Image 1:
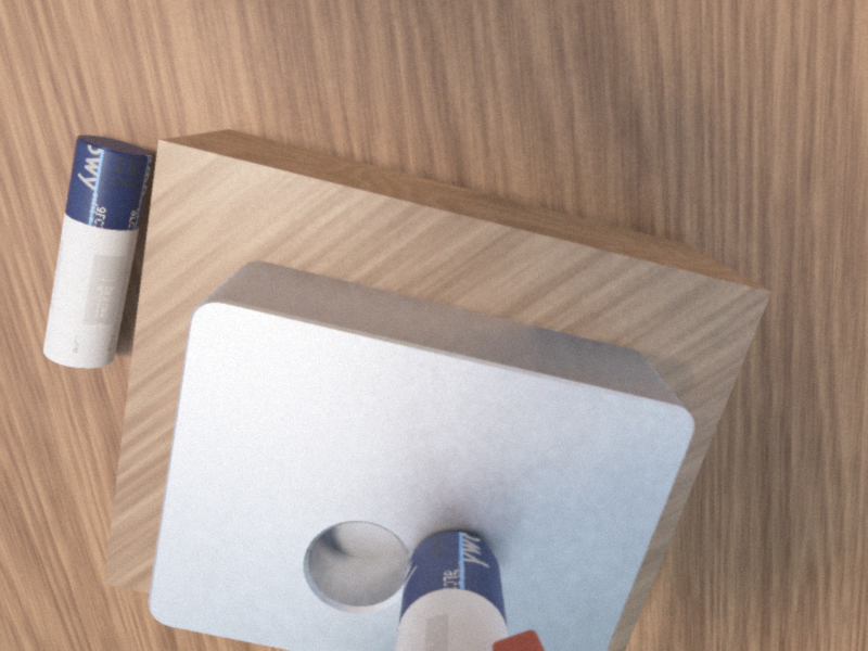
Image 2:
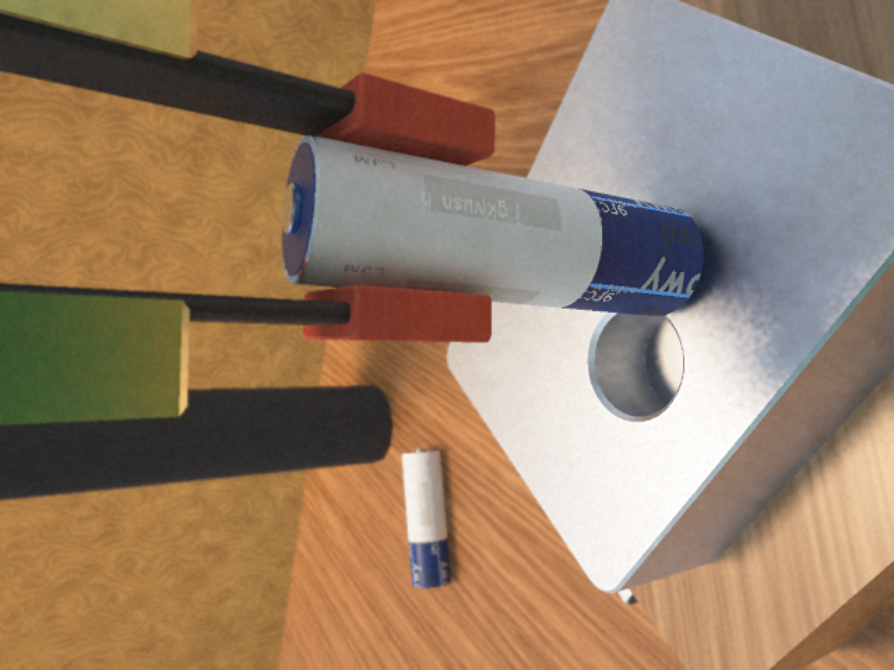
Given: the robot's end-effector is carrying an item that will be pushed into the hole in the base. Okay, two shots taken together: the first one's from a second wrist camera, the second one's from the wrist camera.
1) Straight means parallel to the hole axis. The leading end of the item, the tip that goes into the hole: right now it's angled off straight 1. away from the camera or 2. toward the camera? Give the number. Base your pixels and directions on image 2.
2
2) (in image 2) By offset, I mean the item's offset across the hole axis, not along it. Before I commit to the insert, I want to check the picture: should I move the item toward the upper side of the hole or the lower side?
Move it toward the lower side in the picture.
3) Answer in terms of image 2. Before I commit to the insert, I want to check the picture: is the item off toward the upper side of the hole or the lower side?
It's off toward the upper side in the picture.
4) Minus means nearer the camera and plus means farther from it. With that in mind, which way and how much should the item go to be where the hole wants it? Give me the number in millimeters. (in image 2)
+7.0 mm
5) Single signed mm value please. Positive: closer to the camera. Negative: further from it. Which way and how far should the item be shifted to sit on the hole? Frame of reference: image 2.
-7.0
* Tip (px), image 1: (452, 575)
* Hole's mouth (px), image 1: (357, 568)
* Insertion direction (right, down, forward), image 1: [0.00, -0.31, 0.95]
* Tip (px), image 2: (661, 262)
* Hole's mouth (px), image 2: (632, 361)
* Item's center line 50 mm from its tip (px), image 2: (424, 228)
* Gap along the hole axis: 2.4 mm
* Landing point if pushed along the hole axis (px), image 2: (668, 263)
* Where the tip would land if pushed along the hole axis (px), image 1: (452, 568)
